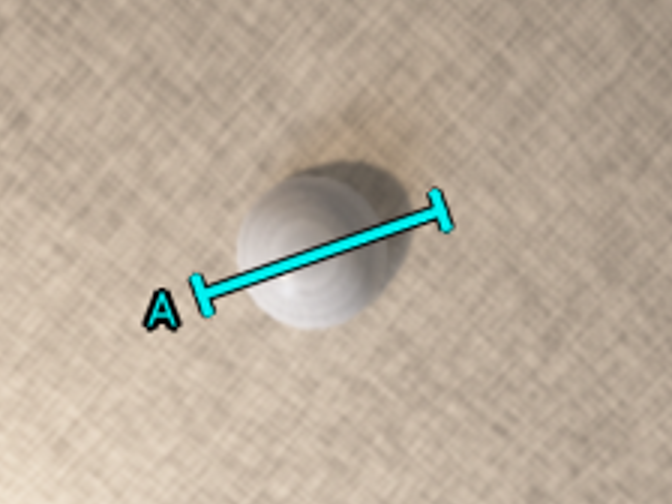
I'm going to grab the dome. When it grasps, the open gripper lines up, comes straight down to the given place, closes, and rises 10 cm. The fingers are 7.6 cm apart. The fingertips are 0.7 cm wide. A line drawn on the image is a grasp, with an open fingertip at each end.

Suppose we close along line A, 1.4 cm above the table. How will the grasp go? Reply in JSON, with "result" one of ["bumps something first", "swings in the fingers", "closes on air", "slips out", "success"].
{"result": "slips out"}
